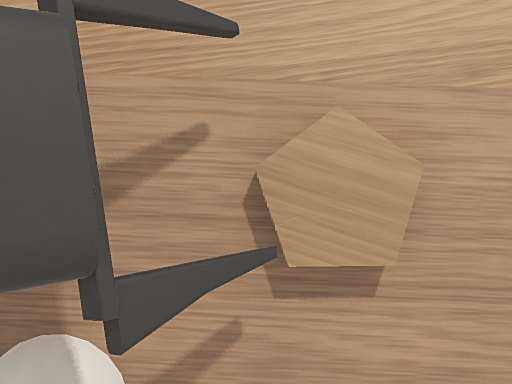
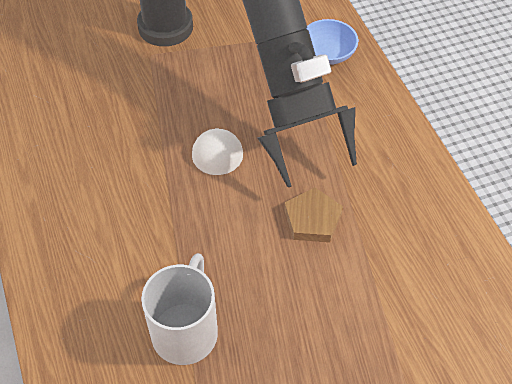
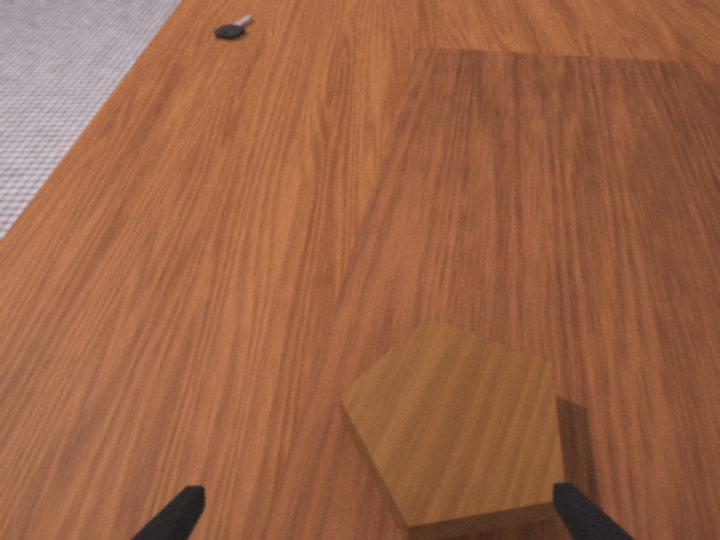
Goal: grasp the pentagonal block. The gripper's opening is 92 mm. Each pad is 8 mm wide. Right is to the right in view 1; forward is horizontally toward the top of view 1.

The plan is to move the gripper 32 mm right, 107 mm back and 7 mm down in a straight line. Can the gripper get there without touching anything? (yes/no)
yes
